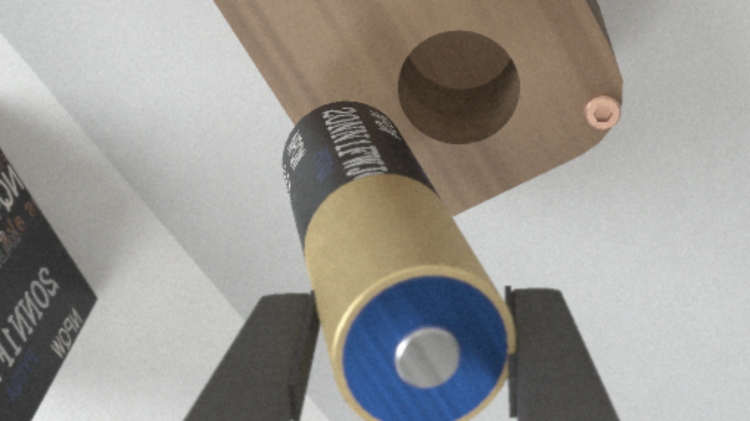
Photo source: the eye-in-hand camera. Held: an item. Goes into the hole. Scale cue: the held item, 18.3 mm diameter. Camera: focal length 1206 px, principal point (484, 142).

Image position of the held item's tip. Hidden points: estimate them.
(344, 160)

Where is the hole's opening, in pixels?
(458, 88)

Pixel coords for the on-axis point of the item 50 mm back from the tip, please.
(400, 293)

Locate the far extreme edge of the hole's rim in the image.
(450, 143)

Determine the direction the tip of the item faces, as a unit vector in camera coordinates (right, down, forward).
[-0.23, -0.28, 0.93]

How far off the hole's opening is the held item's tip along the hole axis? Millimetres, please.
11 mm

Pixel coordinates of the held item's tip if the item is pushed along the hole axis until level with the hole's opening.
(351, 131)

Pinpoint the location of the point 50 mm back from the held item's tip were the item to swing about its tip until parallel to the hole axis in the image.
(300, 350)

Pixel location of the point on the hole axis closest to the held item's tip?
(458, 115)

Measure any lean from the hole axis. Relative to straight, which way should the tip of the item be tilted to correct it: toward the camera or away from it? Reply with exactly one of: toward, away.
toward

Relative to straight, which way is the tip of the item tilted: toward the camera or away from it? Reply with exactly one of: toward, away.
away

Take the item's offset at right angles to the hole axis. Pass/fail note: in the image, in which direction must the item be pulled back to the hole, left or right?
Right

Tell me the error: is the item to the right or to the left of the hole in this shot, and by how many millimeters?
To the left, 16 millimeters

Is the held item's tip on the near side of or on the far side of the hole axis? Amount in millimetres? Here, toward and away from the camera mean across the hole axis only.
Far side, 10 mm

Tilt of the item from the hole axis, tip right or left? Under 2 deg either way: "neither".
Left

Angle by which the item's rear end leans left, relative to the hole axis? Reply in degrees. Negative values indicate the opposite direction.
-12
